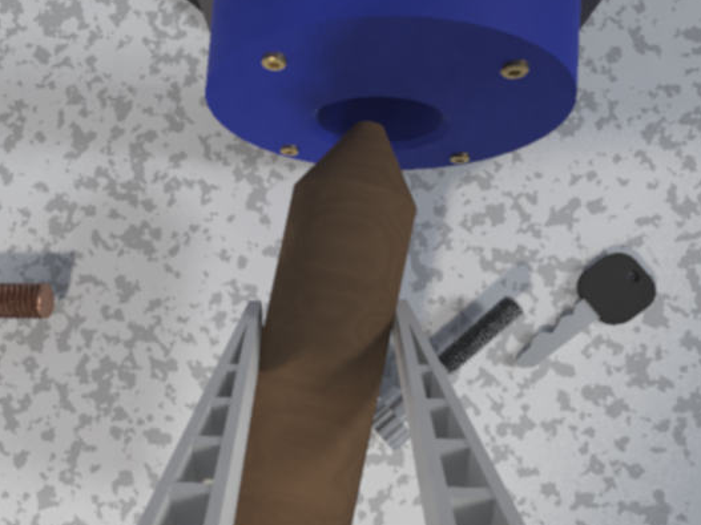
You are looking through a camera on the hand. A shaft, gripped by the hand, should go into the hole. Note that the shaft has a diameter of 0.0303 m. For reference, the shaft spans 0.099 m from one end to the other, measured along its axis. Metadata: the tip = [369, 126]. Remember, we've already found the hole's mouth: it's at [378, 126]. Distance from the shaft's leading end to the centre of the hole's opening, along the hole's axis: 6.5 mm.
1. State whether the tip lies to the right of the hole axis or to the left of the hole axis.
left
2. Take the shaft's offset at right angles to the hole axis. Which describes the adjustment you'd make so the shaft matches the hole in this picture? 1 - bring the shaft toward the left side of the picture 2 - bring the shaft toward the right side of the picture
2
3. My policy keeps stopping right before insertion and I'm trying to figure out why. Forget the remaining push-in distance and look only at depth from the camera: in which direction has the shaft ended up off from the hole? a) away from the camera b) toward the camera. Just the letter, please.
b
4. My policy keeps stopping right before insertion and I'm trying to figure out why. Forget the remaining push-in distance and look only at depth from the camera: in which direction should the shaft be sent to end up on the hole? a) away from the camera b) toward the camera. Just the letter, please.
a
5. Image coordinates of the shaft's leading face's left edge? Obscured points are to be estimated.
[355, 124]
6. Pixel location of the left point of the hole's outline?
[315, 125]
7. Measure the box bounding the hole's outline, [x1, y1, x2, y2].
[315, 100, 443, 149]
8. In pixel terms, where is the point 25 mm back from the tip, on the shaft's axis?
[348, 226]
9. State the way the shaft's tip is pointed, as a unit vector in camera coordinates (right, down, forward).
[0.21, -0.98, 0.04]
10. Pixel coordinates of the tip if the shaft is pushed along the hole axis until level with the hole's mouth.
[371, 100]
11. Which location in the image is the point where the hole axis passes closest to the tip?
[376, 150]
